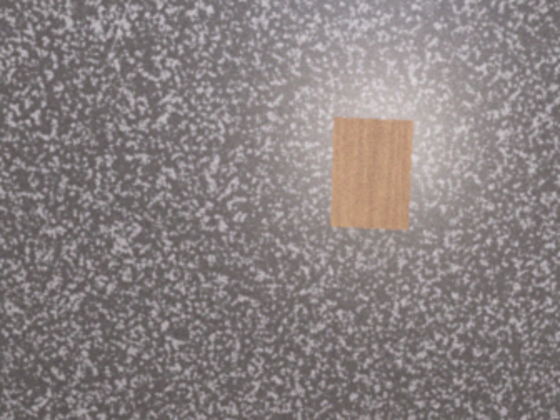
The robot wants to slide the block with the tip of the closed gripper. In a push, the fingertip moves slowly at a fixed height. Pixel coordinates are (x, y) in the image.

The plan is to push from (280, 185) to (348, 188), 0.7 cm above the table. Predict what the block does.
It slides, and turns counterclockwise by about 10° (seen from above).
